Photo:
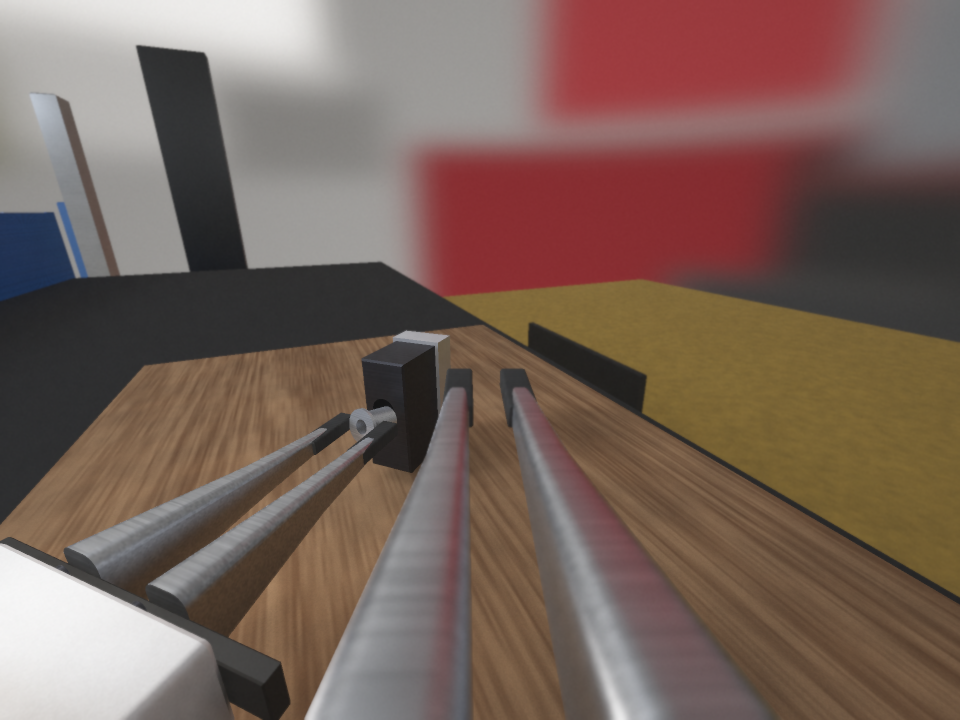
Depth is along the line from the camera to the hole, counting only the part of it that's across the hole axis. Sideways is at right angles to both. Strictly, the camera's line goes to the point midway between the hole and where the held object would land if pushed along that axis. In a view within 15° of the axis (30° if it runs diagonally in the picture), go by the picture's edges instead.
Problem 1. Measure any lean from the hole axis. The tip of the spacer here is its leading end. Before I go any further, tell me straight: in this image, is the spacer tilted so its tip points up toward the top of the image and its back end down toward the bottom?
No
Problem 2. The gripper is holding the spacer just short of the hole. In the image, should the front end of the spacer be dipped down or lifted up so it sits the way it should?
up
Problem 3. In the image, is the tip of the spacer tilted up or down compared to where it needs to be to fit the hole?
down
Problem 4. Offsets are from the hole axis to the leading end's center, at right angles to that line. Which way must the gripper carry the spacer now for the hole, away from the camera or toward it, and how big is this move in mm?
Away from the camera, 7.1 mm.
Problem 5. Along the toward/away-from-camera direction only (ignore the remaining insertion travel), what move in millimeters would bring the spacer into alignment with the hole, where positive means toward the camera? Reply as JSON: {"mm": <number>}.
{"mm": -7.1}
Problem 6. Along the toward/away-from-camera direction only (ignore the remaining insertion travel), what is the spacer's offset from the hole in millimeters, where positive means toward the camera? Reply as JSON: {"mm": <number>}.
{"mm": 7.1}
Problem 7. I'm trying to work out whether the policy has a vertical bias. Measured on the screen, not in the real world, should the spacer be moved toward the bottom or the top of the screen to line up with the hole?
Top
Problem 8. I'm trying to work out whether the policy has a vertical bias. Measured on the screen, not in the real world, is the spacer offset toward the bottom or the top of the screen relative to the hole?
Bottom
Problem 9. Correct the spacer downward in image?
No
